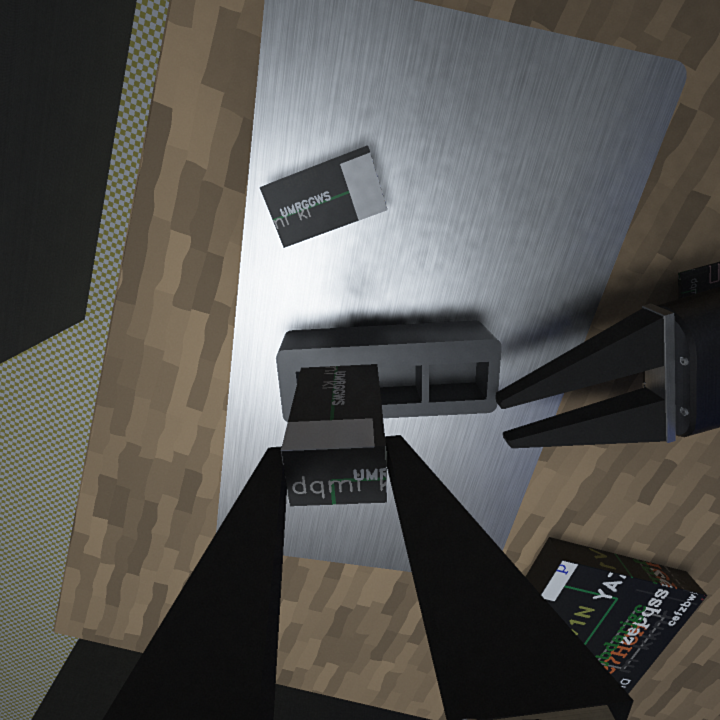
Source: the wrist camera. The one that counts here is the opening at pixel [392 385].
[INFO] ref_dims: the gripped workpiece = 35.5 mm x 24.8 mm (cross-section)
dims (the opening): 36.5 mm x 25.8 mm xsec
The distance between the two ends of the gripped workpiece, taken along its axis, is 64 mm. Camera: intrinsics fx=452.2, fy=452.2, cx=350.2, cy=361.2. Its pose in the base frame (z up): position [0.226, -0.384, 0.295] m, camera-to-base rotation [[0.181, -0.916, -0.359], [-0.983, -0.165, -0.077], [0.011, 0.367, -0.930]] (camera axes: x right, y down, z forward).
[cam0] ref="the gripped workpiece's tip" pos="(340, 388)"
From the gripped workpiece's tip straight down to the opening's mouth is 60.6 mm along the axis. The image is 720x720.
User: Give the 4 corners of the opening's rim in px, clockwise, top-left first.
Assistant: (362, 368), (421, 365), (421, 402), (364, 405)
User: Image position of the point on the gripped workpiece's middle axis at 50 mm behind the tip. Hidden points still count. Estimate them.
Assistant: (337, 452)
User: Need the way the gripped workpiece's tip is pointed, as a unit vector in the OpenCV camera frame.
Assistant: [0.01, -0.43, 0.90]
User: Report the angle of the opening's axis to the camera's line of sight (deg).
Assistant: 25°
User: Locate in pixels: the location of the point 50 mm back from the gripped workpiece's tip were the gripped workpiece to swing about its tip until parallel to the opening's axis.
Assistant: (339, 445)
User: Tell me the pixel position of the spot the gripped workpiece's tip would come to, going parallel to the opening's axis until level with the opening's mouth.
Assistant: (341, 346)
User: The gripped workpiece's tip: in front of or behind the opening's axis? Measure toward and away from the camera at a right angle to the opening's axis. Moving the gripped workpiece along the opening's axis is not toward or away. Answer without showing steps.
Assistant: in front
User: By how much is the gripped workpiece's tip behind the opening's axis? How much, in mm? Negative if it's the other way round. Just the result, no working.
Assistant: -30.0
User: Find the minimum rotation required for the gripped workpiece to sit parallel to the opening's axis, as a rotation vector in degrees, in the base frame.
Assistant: [0, 4, 0]
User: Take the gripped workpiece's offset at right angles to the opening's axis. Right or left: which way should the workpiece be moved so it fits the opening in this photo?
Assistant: right
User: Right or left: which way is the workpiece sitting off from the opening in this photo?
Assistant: left
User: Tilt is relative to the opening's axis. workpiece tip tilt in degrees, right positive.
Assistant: 2
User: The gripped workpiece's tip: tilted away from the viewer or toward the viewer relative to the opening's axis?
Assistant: toward
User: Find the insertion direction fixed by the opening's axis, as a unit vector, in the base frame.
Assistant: [0.00, 0.00, -1.00]
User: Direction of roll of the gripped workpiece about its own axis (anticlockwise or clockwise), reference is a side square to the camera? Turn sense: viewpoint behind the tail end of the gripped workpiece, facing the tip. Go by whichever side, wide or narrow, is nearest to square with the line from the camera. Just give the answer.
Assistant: anticlockwise
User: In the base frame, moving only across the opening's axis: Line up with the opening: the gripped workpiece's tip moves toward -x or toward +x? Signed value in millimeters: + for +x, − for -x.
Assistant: -20.2
